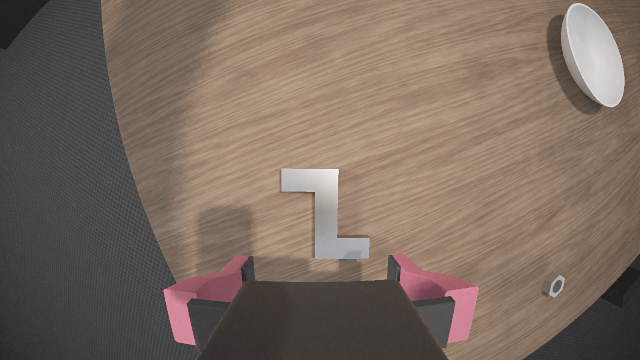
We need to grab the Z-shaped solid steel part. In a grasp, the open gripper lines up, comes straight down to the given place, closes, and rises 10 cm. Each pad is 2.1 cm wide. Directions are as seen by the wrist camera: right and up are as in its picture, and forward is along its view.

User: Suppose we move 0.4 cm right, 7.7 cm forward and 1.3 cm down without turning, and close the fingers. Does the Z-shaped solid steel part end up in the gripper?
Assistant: Yes

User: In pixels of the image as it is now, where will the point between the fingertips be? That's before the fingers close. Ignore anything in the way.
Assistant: (325, 258)

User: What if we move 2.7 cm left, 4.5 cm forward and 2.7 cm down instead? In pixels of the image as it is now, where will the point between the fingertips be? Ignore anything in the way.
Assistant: (284, 286)

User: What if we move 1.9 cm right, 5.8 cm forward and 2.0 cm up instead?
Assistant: (345, 224)

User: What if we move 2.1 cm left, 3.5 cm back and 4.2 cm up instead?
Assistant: (272, 206)

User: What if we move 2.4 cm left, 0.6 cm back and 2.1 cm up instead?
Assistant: (276, 240)

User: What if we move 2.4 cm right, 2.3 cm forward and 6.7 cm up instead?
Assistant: (358, 158)

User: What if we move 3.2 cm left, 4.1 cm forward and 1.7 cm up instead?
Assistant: (275, 231)

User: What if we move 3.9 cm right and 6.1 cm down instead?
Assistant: (381, 356)

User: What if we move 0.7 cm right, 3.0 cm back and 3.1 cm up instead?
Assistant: (336, 231)
